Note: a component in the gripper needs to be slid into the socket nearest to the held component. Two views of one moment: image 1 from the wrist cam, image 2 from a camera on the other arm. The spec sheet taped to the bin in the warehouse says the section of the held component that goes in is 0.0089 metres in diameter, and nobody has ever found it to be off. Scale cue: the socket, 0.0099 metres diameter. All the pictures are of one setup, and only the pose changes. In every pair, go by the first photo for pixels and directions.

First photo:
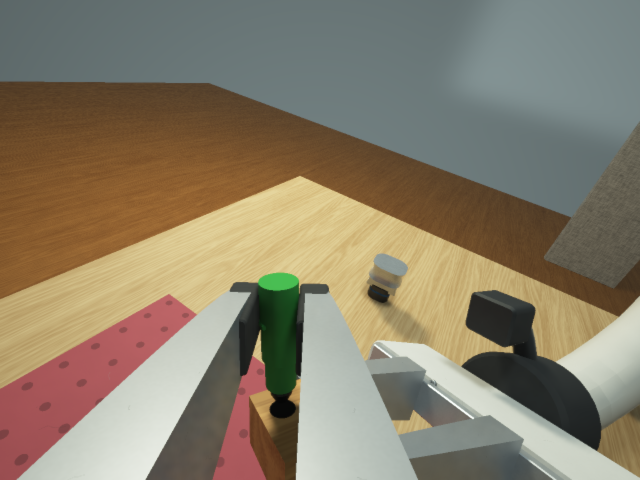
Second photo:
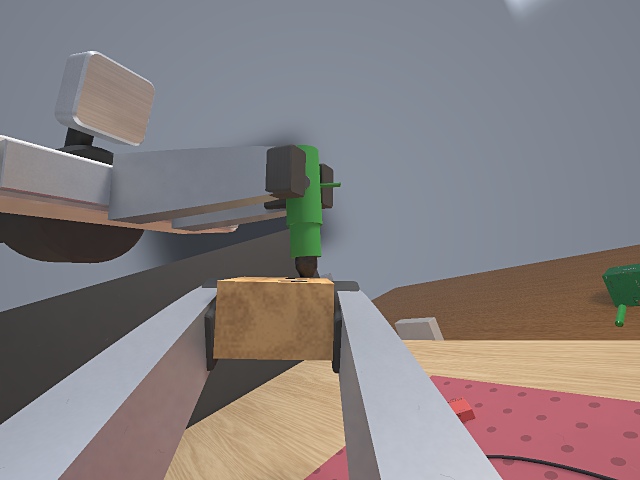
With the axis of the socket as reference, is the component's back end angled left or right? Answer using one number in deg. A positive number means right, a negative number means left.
-1

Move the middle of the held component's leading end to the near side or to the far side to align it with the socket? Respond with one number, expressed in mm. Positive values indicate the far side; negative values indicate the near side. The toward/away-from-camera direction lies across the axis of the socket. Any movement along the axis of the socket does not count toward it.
-4.5
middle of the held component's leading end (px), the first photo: (281, 398)

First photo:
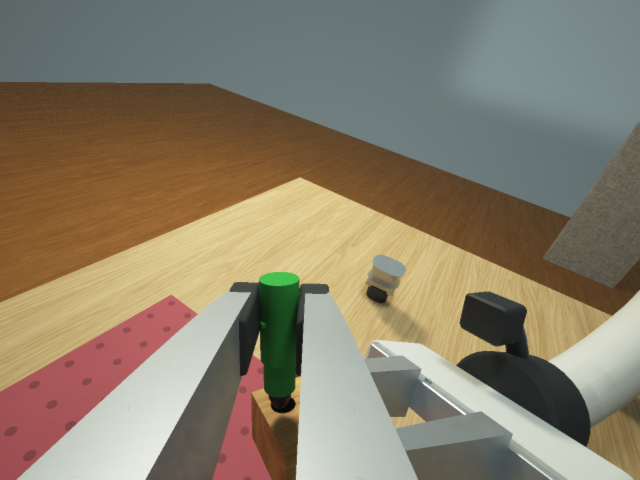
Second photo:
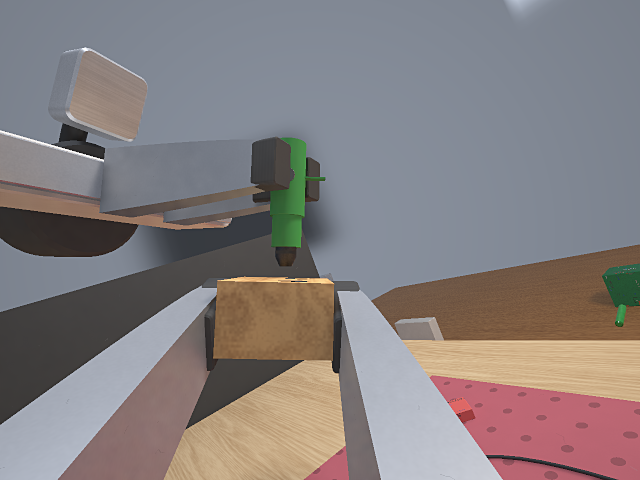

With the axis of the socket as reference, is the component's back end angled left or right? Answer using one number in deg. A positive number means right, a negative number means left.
-1

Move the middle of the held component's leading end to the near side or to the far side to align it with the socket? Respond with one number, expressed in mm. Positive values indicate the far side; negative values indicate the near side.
5.8
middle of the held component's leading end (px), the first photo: (279, 404)

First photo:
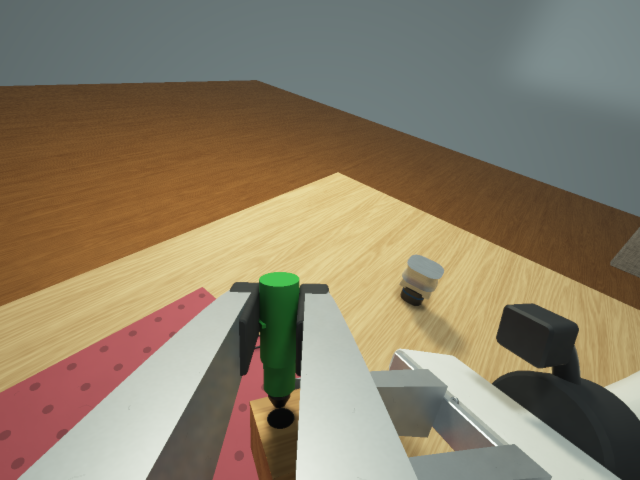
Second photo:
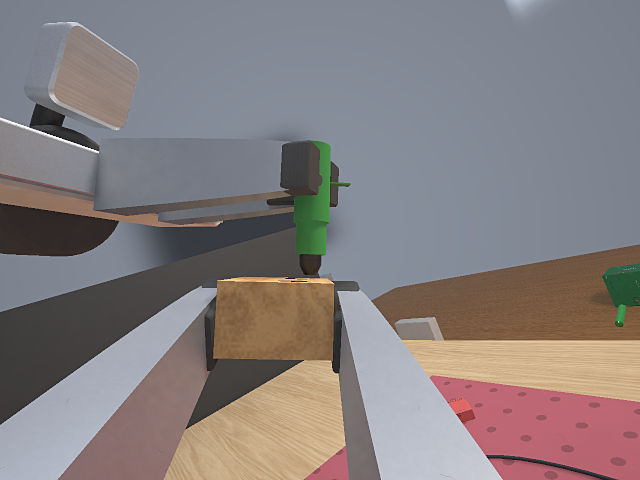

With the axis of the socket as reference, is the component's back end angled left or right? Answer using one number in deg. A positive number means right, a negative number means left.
0

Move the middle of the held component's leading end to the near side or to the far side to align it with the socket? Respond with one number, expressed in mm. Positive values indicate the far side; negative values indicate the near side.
-5.6
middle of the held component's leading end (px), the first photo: (279, 403)

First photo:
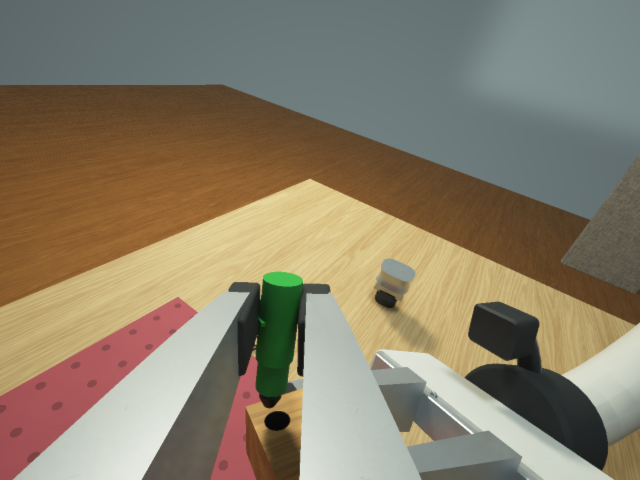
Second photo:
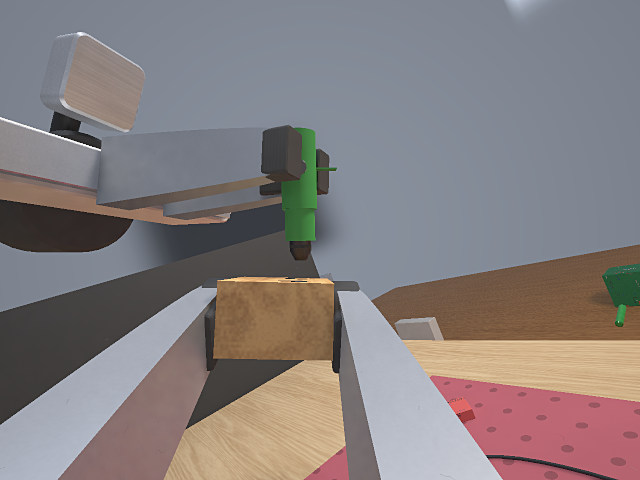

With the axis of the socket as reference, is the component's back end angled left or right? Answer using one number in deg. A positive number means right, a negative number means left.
6

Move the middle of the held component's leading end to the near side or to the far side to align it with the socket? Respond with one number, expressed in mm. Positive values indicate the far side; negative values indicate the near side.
-0.5
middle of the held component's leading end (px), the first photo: (269, 403)

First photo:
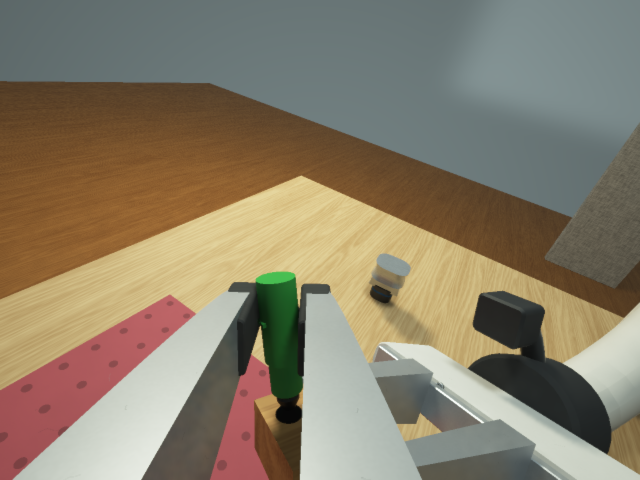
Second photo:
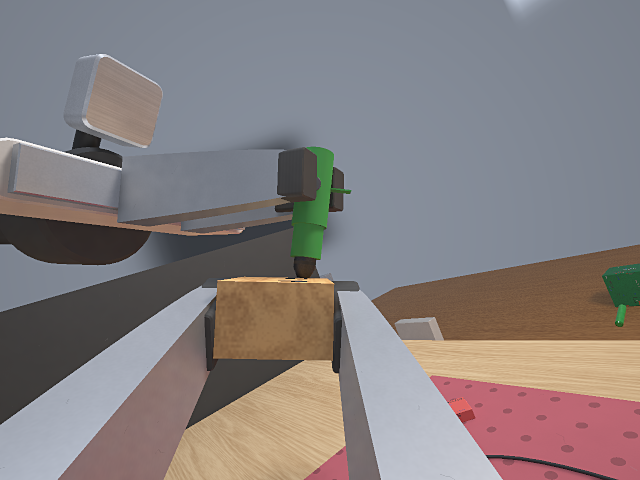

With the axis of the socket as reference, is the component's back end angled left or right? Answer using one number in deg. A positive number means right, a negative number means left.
-6

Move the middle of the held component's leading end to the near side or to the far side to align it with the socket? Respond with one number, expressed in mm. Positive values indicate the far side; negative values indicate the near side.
-3.1
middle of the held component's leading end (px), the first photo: (289, 406)

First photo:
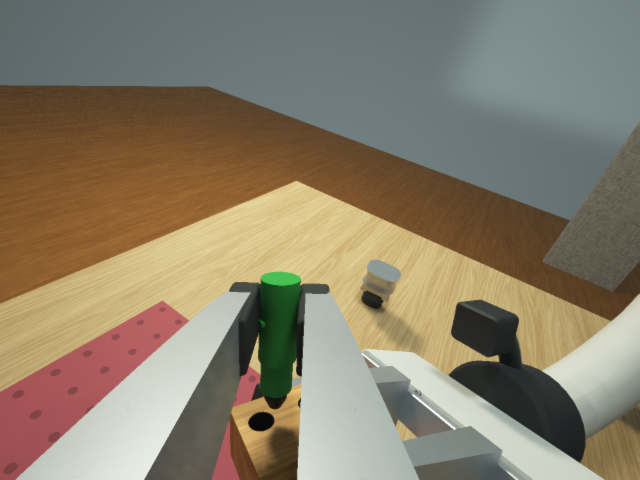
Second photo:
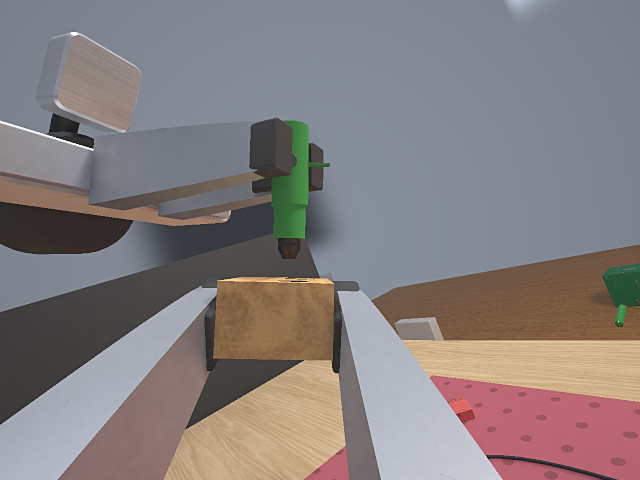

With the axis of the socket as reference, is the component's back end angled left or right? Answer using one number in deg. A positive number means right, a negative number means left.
2

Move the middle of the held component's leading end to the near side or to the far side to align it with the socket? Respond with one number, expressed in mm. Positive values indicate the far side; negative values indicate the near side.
0.9
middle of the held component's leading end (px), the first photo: (275, 404)
